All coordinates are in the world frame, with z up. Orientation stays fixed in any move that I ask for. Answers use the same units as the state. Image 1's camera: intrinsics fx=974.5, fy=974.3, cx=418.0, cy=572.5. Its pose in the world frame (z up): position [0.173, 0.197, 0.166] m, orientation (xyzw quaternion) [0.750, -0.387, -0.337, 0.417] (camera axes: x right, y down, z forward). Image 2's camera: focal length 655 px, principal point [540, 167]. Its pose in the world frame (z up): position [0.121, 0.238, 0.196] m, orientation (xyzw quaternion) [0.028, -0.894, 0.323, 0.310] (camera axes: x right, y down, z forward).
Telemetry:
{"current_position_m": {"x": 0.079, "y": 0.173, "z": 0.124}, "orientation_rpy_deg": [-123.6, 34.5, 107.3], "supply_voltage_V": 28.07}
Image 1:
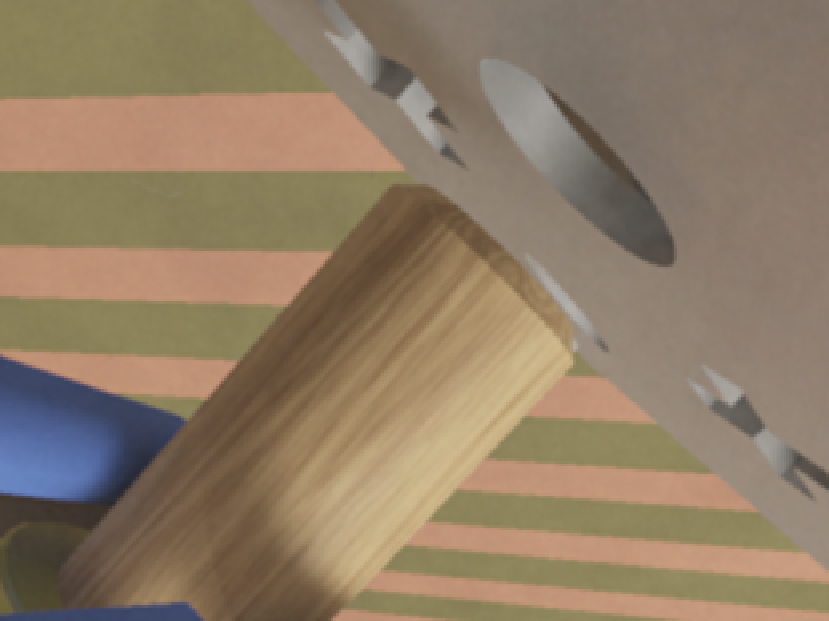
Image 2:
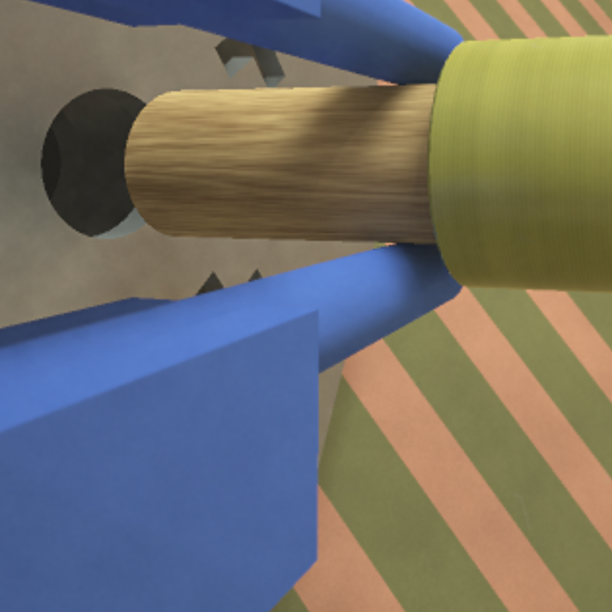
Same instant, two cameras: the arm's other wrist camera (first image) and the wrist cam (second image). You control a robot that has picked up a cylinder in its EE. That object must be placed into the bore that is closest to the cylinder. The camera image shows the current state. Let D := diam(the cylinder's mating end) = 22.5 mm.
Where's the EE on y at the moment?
0.173
